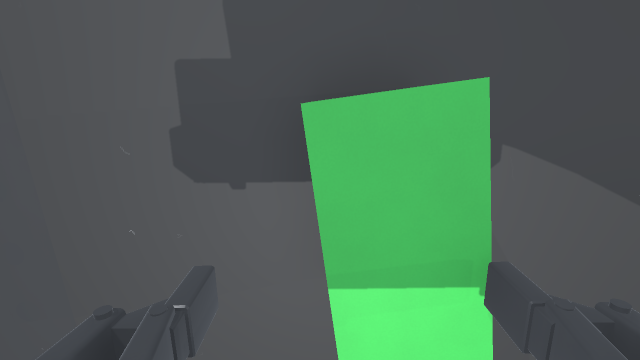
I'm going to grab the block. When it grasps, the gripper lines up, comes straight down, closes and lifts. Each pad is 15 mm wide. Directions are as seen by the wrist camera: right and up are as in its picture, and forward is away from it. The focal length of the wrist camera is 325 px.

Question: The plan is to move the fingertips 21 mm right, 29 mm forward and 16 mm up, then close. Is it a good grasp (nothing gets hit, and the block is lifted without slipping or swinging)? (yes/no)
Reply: yes

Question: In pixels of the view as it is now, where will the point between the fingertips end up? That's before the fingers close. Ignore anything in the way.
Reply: (390, 228)

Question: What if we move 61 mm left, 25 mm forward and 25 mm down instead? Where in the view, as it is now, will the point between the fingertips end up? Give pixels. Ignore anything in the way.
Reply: (206, 324)

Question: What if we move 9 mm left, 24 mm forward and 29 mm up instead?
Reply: (325, 202)

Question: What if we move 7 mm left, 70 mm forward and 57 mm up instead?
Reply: (326, 147)

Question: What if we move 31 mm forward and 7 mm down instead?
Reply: (344, 278)
